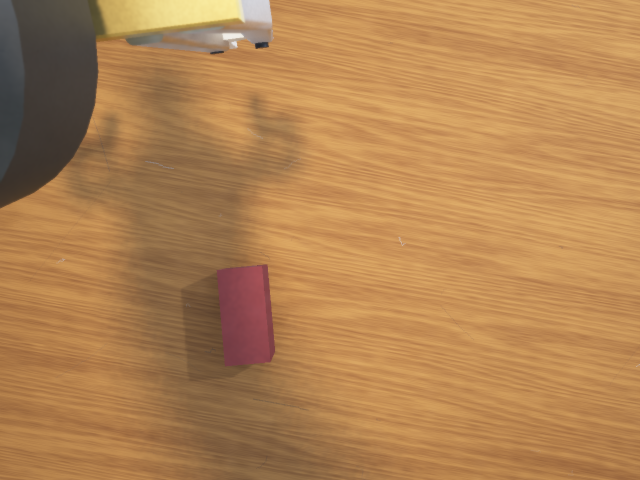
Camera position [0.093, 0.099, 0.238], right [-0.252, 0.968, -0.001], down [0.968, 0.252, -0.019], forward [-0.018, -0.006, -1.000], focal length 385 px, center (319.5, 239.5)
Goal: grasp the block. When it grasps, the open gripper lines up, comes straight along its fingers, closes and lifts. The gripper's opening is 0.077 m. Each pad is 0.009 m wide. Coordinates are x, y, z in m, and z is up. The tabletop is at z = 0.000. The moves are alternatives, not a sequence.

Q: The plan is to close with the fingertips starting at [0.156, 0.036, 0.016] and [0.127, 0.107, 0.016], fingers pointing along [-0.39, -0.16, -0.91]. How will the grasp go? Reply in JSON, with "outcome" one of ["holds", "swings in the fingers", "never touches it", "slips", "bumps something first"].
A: {"outcome": "holds"}

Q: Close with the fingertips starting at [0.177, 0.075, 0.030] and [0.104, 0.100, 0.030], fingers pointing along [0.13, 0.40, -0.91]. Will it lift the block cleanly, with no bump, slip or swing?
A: No.

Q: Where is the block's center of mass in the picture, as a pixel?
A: [247, 312]

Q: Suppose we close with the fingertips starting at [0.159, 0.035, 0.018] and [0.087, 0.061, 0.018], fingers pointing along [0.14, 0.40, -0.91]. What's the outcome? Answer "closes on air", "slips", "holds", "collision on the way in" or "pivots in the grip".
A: slips

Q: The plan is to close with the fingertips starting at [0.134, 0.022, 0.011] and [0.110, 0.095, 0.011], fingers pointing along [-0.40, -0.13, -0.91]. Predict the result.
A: It's held firmly, and lifts cleanly.

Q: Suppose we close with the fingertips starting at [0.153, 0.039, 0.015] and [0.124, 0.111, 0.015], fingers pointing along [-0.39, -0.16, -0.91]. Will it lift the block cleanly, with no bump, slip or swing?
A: Yes

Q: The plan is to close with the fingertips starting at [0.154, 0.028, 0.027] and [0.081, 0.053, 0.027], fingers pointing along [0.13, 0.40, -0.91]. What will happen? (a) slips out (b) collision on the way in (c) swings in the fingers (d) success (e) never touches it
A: e

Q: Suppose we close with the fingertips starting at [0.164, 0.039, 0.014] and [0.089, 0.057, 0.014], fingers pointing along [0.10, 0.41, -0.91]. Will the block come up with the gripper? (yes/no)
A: no

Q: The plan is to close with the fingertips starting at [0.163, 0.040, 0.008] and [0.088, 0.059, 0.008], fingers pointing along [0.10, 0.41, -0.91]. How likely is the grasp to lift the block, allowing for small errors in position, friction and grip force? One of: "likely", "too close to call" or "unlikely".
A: unlikely

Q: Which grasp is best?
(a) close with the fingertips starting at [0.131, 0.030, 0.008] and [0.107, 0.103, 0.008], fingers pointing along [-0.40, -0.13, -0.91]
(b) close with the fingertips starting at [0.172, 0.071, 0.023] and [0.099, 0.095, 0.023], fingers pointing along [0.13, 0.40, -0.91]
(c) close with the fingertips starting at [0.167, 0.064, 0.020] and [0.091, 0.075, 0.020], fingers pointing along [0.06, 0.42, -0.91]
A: (a)
